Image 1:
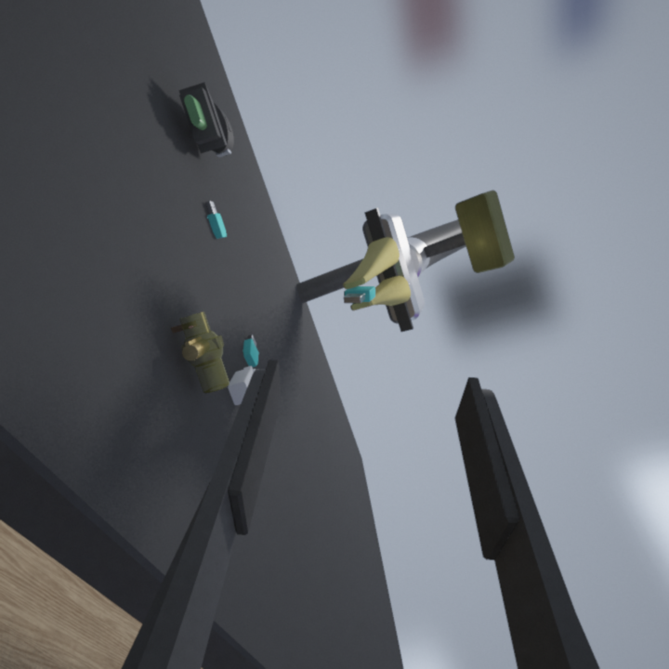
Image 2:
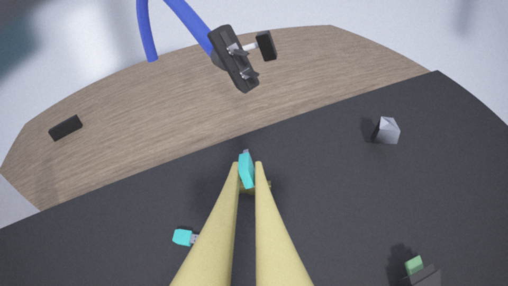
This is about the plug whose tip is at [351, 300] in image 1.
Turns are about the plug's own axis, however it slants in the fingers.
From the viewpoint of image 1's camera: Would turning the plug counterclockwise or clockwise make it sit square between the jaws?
Counterclockwise

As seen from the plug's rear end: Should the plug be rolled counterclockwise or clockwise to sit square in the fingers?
Clockwise
